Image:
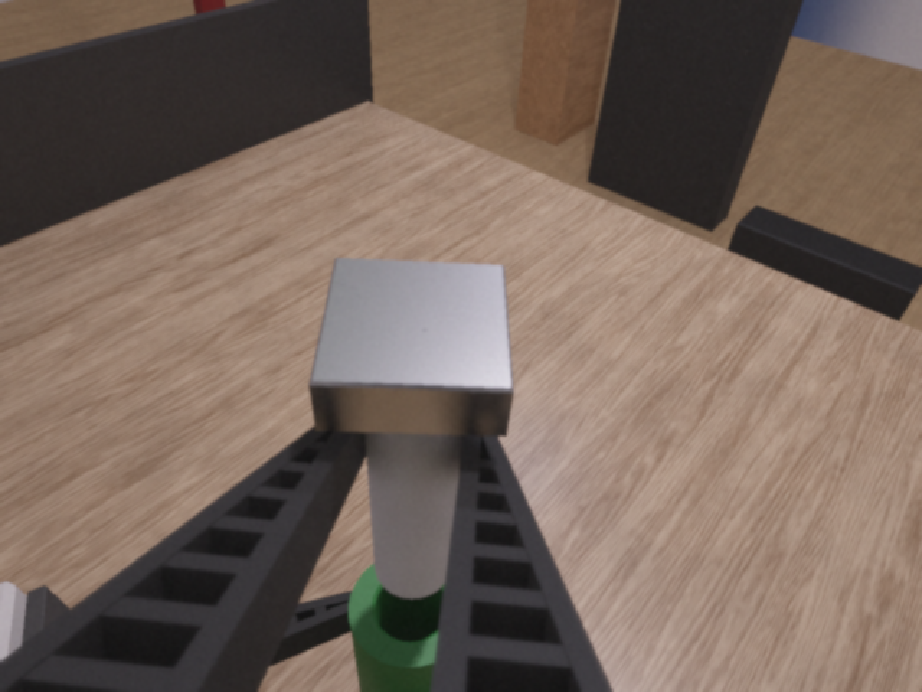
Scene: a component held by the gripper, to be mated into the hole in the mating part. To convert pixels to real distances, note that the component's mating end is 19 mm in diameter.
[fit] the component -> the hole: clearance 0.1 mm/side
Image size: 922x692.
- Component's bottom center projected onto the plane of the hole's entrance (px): [413, 605]
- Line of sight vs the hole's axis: 27.2°
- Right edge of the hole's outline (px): [447, 603]
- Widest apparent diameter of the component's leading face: 78 px
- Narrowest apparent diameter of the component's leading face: 71 px
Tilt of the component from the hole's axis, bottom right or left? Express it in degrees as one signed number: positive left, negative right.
+0.7
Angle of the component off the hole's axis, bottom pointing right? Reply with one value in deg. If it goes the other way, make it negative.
-0.7
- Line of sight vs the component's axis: 27.6°
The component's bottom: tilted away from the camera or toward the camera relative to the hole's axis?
Away
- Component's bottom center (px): [413, 561]
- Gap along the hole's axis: 22 mm
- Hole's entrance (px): [411, 604]
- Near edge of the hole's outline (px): [411, 640]
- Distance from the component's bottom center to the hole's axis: 1 mm
